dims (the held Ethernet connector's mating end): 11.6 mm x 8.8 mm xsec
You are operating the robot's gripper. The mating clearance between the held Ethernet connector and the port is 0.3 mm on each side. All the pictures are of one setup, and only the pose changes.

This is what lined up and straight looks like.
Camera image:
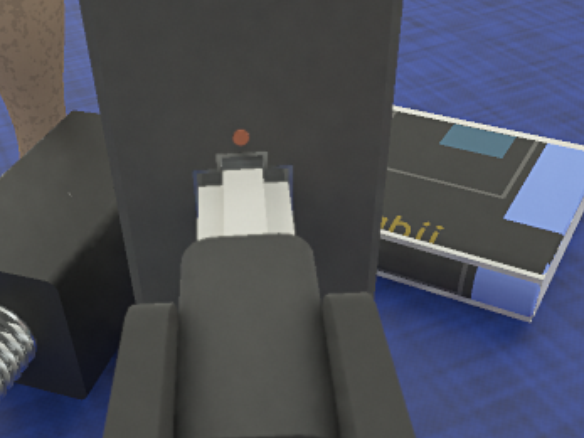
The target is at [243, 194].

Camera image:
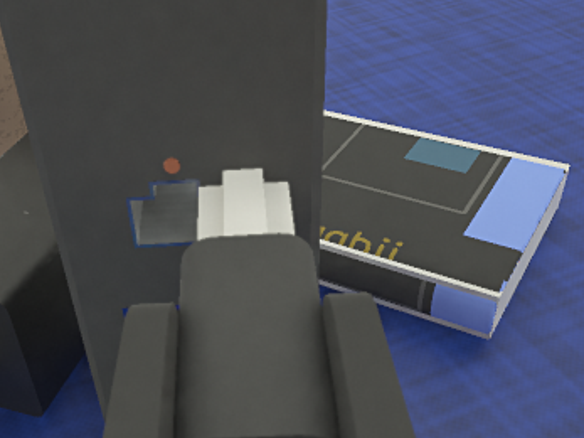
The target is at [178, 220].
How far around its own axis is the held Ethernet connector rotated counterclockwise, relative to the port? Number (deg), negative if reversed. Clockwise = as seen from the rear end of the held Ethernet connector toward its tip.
0

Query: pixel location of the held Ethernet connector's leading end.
[244, 204]

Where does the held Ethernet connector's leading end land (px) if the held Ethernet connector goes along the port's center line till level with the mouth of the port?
[244, 204]
